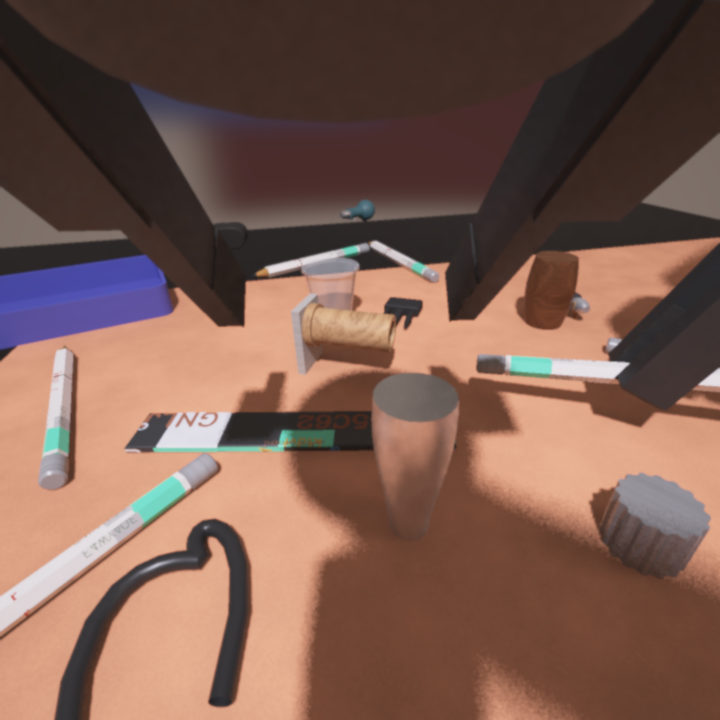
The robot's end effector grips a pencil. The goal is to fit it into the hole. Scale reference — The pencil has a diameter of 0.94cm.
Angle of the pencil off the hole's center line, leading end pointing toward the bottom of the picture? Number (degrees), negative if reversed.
3
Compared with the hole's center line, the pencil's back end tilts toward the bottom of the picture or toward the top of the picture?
up
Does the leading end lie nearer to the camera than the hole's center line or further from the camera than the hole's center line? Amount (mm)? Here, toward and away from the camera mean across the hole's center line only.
Hard to tell from this view: somewhere between 15 mm nearer and 3 mm nearer. A closer look or another angle would help.
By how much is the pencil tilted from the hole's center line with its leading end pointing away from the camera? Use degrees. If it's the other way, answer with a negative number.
5
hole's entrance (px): (392, 333)
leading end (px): (476, 363)
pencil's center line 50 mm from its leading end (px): (594, 371)
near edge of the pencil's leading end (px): (476, 363)
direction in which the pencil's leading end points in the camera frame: [-0.93, -0.07, 0.35]
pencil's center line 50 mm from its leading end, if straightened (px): (591, 377)
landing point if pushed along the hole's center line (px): (387, 352)
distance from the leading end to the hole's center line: 12 mm
